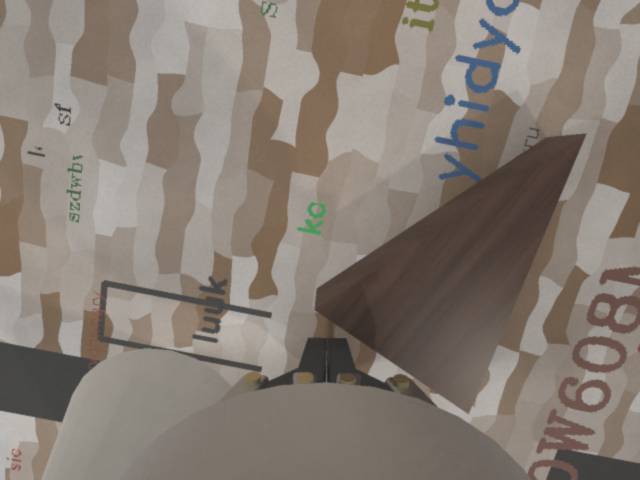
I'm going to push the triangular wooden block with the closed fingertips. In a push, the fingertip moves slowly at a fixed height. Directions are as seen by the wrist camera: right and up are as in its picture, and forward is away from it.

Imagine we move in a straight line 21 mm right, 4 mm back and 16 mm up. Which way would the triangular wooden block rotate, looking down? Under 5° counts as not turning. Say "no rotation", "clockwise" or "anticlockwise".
no rotation

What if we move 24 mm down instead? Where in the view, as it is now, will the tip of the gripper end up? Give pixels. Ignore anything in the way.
(326, 426)
